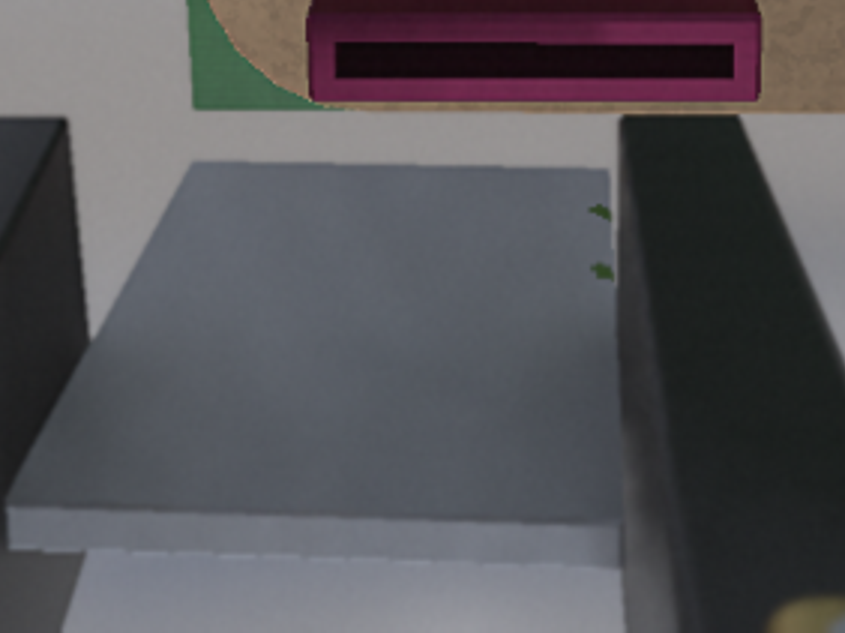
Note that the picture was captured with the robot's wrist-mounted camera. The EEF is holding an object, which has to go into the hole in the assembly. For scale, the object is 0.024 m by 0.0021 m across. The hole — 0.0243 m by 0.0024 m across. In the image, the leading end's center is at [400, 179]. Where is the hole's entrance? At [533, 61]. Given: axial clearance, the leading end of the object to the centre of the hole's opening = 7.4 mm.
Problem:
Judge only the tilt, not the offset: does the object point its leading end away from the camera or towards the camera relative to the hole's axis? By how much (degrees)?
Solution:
Away, 5°
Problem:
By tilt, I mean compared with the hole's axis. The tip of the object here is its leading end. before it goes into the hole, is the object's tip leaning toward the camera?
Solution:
no
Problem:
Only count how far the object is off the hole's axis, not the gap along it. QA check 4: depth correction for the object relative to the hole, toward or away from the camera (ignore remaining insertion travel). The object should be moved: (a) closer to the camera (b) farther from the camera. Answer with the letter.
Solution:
a
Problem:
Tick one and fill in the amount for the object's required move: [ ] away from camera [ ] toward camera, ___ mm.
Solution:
Toward camera, 4.3 mm
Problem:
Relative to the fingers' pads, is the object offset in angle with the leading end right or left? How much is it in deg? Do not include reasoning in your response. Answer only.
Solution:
Right, 2°
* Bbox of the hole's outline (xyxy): [333, 42, 734, 79]
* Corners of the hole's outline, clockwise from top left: [333, 42], [734, 42], [733, 79], [334, 79]
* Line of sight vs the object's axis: 25°
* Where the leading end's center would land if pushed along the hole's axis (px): [407, 117]
